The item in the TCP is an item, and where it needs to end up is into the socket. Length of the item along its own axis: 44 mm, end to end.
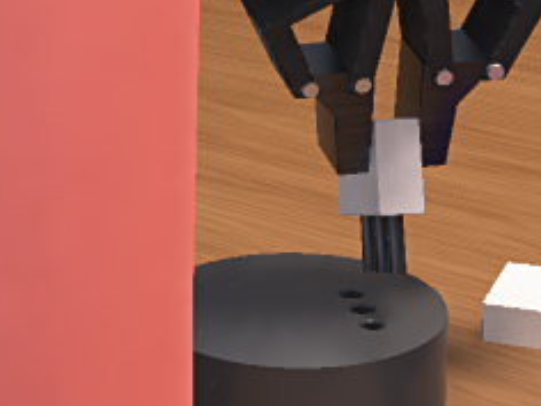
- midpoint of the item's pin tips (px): (384, 272)
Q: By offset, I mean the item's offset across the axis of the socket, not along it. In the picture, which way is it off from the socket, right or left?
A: right
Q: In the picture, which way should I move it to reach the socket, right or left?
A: left
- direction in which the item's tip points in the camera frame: [0.05, 1.00, -0.06]
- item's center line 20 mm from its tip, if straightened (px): (385, 208)
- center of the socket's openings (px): (361, 308)
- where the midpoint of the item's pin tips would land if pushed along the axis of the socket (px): (384, 308)
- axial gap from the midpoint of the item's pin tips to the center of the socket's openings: 12 mm
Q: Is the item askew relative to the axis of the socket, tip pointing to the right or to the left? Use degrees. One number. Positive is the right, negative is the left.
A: +4
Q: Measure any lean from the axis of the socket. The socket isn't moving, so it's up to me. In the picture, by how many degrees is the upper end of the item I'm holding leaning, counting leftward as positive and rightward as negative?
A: 4°
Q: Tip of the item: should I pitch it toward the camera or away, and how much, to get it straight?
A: Away, 19°
